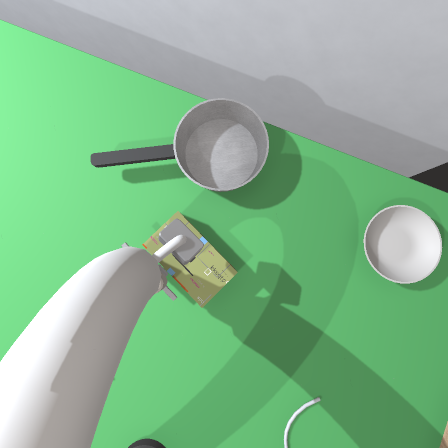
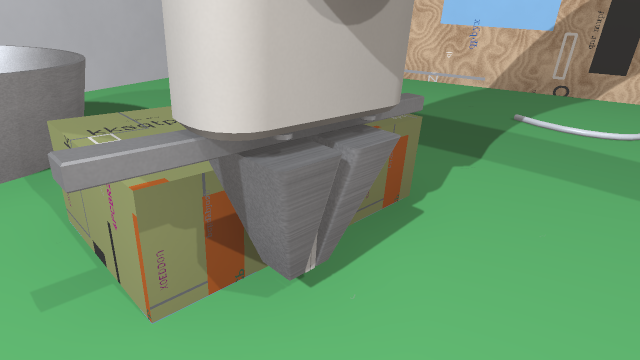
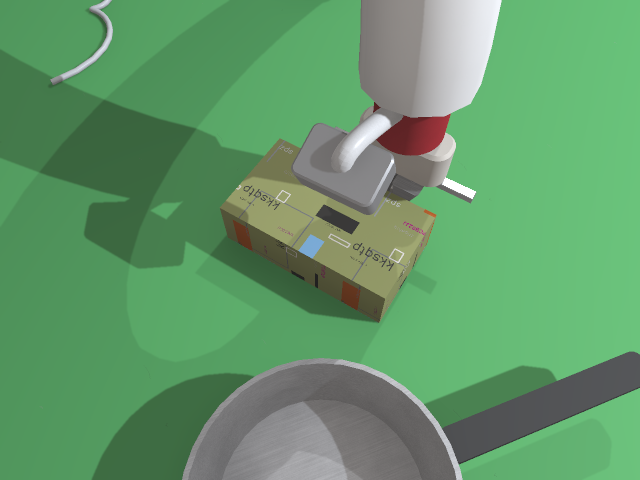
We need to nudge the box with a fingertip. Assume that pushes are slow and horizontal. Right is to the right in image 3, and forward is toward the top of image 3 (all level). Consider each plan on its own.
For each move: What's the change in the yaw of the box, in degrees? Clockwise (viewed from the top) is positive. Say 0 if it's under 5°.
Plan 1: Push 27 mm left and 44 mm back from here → 18
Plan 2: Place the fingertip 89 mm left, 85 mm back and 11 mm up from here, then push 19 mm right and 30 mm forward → 0
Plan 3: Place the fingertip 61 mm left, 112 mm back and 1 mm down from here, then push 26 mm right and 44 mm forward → -18
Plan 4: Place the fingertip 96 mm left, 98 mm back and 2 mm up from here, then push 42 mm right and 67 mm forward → 0
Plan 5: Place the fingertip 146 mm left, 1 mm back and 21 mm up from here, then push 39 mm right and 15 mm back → 0
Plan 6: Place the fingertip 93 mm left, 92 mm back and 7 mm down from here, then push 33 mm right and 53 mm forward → 0
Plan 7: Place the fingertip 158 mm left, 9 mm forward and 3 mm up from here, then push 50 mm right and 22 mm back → 0
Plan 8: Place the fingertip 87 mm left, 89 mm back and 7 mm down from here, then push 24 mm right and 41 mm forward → 0
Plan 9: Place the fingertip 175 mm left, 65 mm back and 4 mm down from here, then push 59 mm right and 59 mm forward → 27
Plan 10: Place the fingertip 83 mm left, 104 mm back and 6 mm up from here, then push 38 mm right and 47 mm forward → -9
